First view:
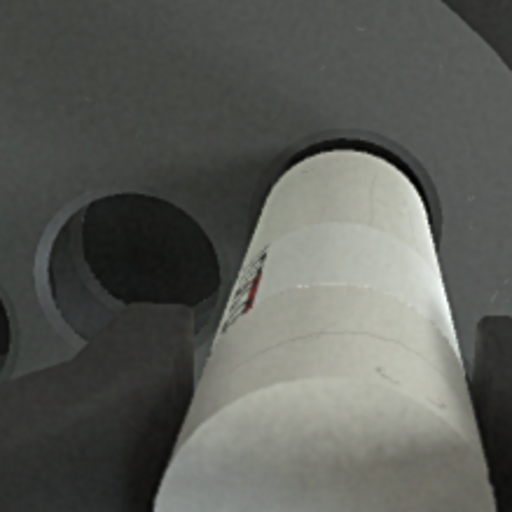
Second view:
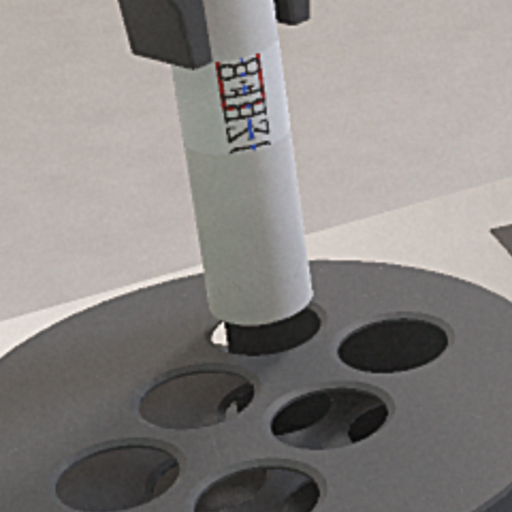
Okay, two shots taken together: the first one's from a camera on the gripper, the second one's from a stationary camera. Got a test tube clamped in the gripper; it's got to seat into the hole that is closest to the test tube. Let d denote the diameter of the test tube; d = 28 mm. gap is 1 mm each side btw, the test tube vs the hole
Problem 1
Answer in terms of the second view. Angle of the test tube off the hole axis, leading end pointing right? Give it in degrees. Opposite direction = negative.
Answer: 0
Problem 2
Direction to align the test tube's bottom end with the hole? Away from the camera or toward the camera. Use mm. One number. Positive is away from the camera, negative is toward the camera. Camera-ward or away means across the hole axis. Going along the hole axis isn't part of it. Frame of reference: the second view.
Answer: 0
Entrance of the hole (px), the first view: (345, 224)
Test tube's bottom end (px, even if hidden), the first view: (344, 231)
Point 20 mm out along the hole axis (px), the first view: (344, 254)
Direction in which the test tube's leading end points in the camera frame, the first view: [-0.06, -0.27, 0.96]
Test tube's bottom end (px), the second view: (261, 302)
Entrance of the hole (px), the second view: (266, 325)
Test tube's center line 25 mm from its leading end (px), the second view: (249, 220)
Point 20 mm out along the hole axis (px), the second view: (256, 260)
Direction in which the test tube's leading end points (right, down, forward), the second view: [0.06, 0.90, 0.42]
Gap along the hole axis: 7 mm
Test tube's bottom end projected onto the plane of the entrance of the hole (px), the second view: (264, 325)
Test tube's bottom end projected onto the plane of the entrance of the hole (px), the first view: (344, 222)
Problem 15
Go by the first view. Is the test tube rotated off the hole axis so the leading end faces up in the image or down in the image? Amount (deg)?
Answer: 0°
